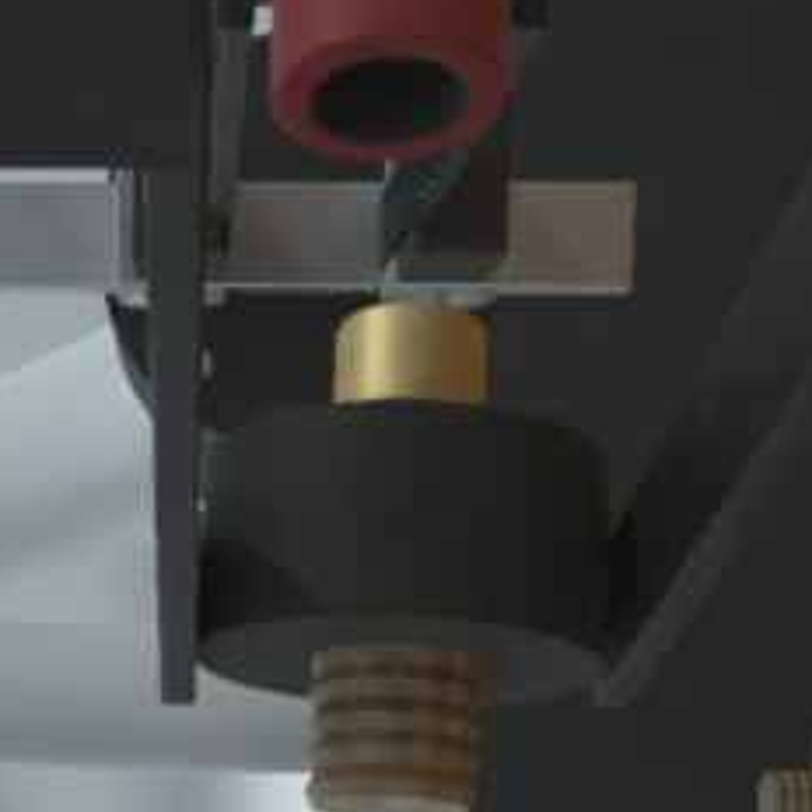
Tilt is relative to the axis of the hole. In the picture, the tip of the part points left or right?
right
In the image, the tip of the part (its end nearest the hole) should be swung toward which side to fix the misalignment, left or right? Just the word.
left
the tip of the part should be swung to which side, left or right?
left
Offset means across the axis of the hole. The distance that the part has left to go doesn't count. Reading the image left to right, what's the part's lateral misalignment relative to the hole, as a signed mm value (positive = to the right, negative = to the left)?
+2 mm
